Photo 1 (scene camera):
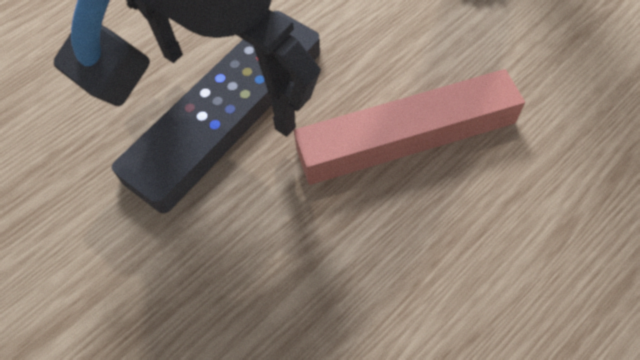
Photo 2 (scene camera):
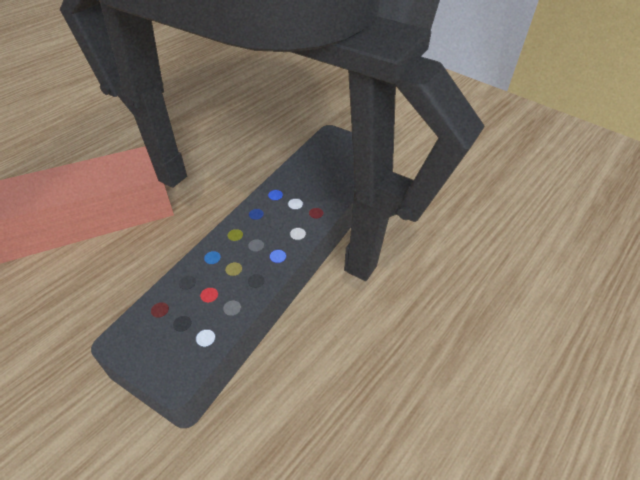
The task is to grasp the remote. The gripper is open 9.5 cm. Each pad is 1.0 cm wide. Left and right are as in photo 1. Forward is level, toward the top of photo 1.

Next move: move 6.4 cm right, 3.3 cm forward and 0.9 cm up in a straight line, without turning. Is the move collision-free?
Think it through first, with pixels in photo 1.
Path of the gripper's tip: [227, 90] to [317, 43]
Height above the table: 2.6 cm to 3.5 cm
Nothing is in the way.
Answer: Yes.
